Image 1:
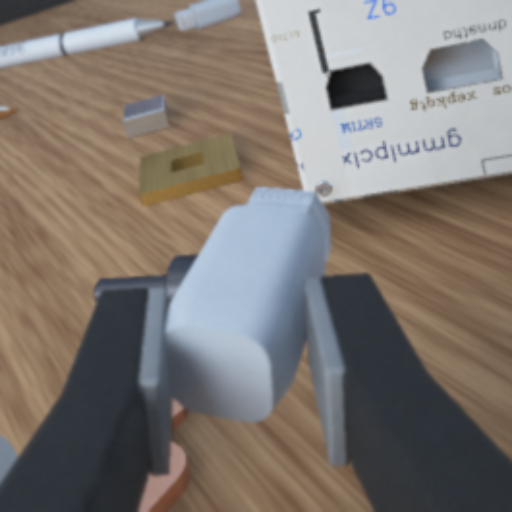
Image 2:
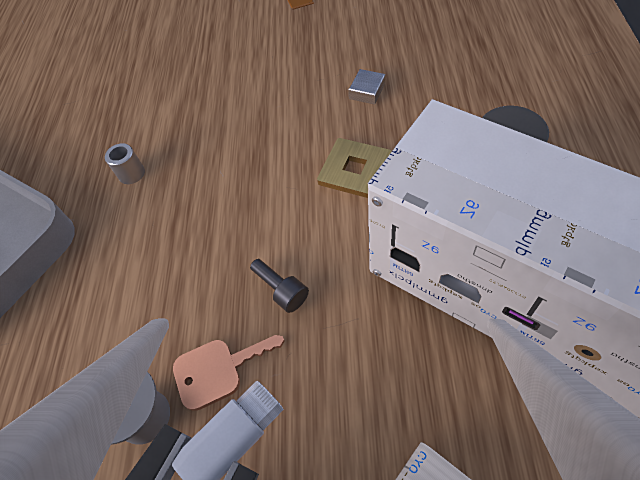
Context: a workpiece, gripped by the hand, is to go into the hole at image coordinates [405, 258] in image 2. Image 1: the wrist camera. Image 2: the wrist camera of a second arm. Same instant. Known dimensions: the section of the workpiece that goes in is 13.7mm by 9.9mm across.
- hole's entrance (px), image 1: (354, 85)
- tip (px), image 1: (287, 215)
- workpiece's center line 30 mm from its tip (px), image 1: (236, 330)
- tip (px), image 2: (270, 394)
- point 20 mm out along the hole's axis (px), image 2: (381, 294)
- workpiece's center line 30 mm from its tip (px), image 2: (206, 458)
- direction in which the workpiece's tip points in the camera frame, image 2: [0.70, -0.64, 0.33]
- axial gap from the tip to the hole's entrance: 78.4 mm
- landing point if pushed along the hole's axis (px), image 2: (381, 237)
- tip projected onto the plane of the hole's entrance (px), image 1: (301, 69)
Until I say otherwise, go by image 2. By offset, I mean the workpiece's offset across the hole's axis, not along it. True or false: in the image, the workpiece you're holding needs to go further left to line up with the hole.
False
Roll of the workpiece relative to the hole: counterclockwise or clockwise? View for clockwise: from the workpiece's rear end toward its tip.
clockwise
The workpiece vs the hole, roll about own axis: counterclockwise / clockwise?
clockwise
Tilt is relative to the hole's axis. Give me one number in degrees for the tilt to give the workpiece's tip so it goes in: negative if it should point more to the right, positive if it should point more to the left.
+10°
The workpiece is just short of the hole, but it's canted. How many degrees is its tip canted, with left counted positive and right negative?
-10°
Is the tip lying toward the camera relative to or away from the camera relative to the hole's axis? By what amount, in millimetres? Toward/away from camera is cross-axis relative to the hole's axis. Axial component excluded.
toward, 3.6 mm
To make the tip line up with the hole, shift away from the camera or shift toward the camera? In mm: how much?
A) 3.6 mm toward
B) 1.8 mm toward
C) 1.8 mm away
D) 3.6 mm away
D
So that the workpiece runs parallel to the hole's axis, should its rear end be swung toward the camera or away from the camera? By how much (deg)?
toward, 2°
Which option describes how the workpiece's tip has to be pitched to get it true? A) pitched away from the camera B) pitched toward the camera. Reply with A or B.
A
